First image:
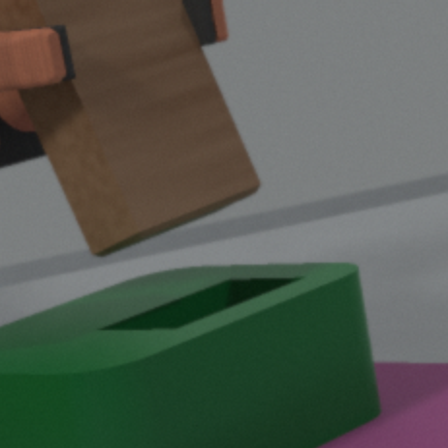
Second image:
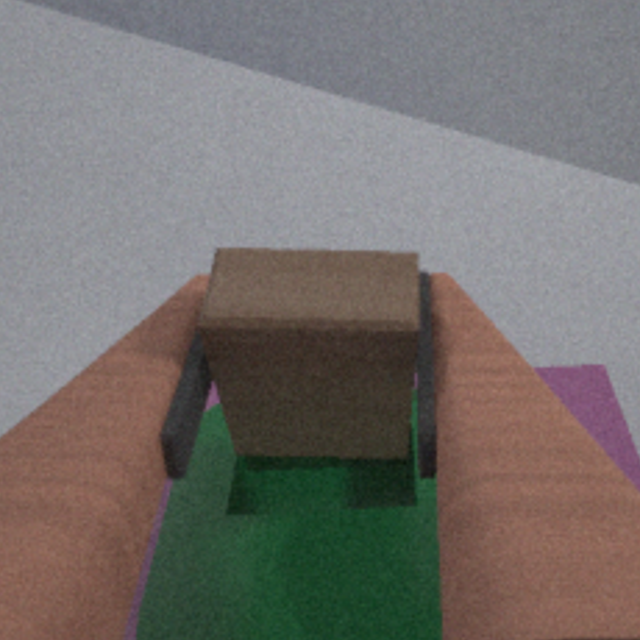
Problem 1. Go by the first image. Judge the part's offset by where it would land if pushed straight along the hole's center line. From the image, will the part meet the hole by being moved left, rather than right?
No
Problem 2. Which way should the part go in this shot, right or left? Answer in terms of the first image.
It should go right.
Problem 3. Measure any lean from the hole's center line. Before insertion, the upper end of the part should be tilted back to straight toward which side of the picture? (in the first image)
Right
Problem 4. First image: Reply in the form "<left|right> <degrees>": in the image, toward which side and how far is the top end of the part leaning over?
left 14
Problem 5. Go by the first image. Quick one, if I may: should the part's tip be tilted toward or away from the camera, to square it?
Away
